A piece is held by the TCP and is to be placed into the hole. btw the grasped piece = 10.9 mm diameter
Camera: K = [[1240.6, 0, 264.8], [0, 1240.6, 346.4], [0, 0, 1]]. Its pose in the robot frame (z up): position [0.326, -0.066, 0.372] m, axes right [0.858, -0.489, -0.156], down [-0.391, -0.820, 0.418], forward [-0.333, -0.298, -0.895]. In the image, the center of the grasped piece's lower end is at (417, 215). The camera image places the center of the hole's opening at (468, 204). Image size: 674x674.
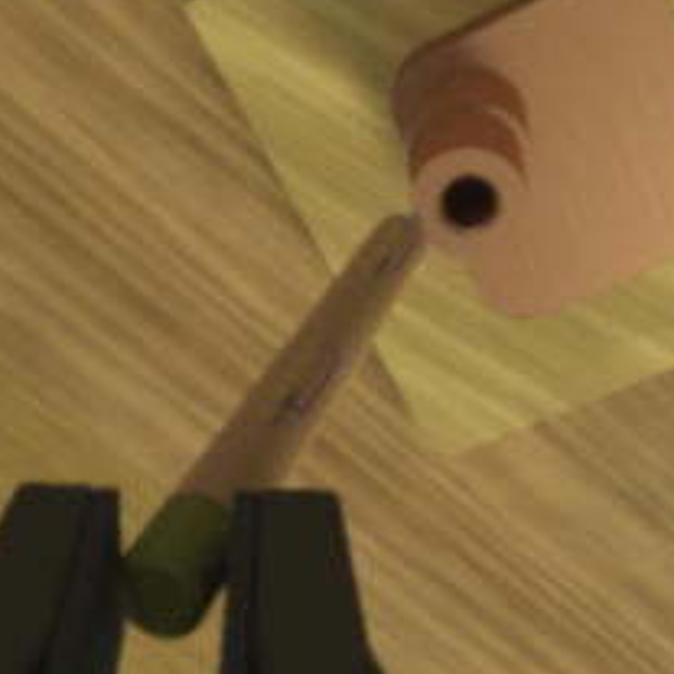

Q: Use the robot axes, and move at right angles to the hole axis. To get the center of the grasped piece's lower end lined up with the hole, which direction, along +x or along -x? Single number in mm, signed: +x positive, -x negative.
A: +6.8

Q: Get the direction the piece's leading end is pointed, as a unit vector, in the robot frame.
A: [0.13, -0.09, -0.99]

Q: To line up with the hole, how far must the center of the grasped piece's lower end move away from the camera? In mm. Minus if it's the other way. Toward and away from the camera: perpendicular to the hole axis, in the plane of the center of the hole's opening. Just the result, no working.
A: +3.4

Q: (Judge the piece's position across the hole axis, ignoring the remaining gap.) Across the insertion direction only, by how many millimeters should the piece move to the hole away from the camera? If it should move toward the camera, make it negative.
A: +3.4 mm

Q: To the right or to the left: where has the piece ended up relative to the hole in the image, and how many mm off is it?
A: To the left, 10.0 mm

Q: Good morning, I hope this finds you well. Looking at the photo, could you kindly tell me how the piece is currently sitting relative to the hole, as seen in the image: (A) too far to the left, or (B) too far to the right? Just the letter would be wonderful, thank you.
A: A

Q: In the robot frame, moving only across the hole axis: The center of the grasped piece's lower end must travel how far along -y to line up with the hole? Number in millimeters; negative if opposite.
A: +8.1

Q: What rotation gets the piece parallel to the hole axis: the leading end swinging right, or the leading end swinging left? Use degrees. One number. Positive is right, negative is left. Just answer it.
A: -9

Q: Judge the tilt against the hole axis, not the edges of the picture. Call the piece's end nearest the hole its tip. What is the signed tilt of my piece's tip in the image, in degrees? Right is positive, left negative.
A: 9°

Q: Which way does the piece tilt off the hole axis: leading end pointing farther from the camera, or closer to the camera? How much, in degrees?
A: 0°

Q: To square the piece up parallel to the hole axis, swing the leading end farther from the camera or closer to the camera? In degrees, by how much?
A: 0°

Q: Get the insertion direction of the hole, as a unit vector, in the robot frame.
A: [0.00, 0.00, -1.00]

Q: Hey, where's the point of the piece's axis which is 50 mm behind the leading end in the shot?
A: (354, 308)

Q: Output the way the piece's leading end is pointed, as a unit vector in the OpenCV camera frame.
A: [0.31, -0.39, 0.87]

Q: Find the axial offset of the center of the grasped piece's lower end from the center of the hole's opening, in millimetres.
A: 19.5 mm

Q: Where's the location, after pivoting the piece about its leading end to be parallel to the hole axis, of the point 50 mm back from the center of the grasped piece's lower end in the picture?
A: (402, 316)

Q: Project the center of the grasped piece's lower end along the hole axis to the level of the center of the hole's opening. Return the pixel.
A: (421, 185)
